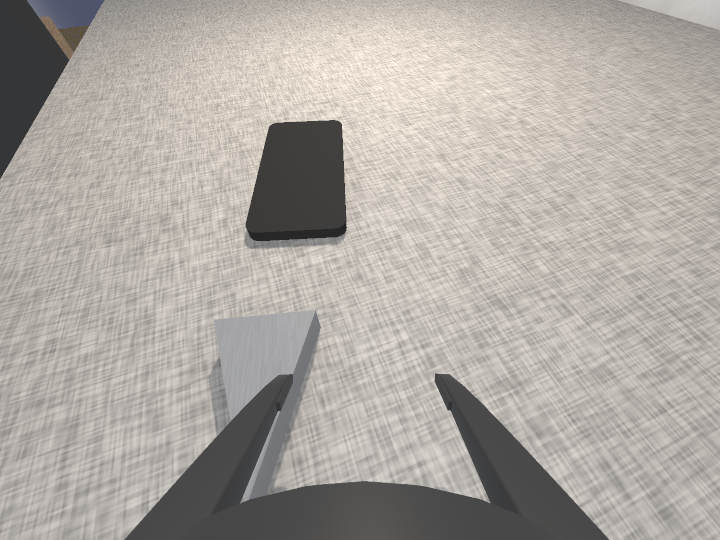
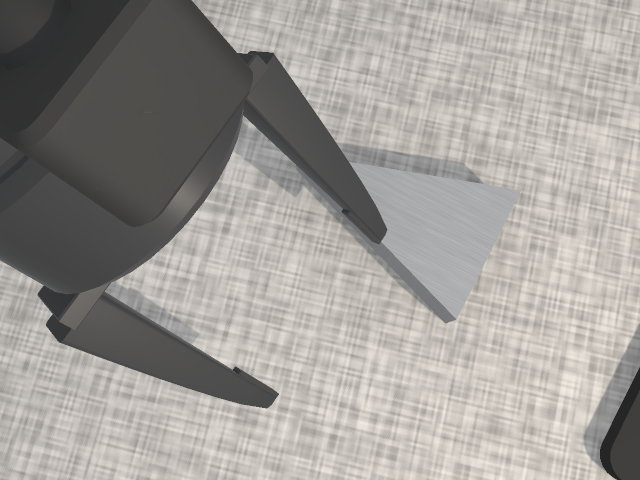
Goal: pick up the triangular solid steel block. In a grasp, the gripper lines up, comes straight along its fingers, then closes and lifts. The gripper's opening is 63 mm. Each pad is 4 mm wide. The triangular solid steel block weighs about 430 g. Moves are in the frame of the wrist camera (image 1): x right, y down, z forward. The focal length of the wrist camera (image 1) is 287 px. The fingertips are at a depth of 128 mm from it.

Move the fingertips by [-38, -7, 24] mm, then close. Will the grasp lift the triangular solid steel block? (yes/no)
no

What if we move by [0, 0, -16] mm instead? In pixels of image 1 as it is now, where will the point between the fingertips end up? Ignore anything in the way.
[364, 393]

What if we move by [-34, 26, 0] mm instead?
[287, 437]

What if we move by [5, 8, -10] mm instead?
[376, 406]

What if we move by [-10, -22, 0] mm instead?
[341, 329]

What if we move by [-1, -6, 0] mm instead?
[362, 363]

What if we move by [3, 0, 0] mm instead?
[369, 377]

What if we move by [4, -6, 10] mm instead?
[371, 356]
